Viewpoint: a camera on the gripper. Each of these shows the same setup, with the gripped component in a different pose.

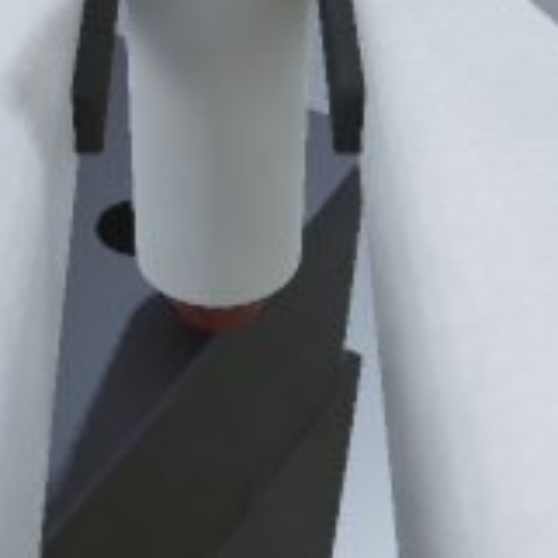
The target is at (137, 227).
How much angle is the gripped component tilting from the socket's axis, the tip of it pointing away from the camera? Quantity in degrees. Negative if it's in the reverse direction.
-2
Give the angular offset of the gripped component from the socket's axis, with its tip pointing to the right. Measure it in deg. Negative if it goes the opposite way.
2
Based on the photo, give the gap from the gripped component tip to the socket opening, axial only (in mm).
0.3

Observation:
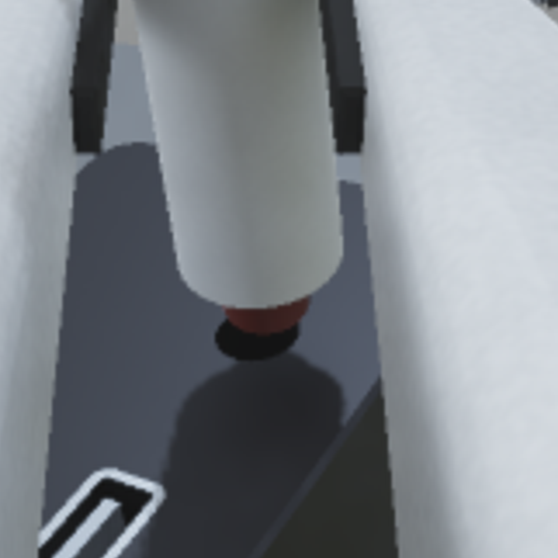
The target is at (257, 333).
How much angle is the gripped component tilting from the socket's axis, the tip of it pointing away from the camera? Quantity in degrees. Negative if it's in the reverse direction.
4
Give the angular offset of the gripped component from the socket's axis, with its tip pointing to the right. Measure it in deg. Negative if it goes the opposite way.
-2
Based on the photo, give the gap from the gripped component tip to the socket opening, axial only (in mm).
5.0

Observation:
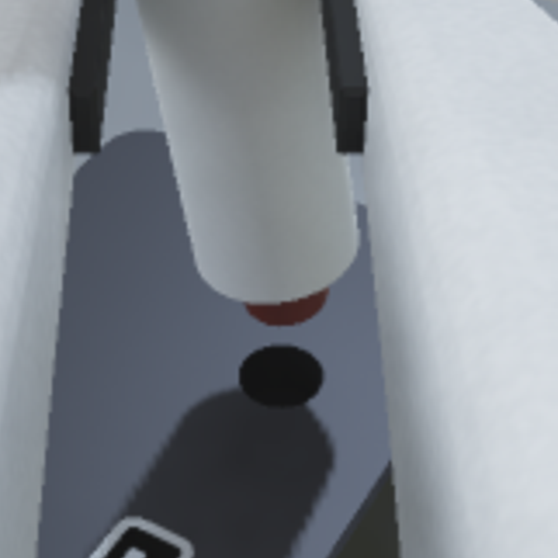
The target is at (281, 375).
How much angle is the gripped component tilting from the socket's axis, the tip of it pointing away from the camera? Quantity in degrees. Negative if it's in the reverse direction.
-2
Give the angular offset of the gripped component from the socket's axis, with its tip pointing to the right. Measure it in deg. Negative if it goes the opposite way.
8
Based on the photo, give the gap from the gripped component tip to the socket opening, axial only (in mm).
8.9

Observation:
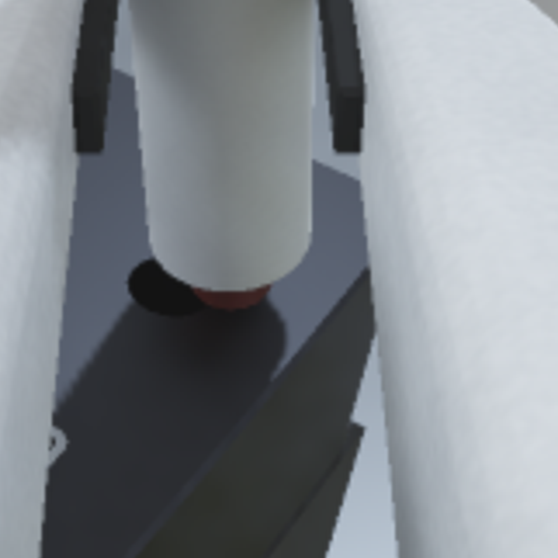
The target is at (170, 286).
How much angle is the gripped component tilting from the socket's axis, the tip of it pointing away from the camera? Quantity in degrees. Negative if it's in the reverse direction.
5
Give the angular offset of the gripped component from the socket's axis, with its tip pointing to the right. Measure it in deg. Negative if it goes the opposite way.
8
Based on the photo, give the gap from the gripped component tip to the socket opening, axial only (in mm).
0.8

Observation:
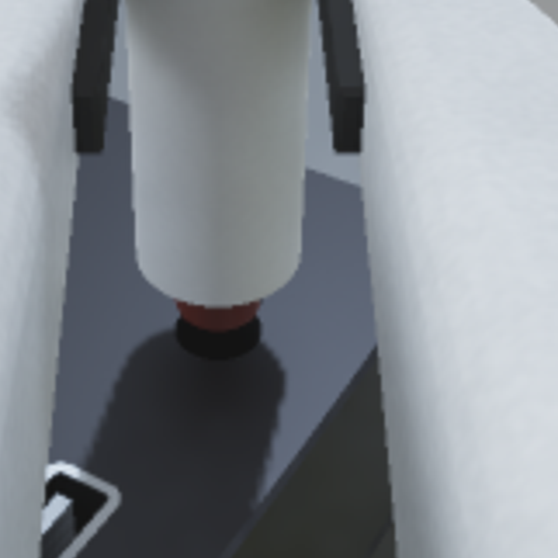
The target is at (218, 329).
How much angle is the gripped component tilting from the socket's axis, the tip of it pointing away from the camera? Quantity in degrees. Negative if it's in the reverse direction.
0
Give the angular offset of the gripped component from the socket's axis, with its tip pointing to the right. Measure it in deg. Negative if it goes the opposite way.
0
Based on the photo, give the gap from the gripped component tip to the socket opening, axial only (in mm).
3.3
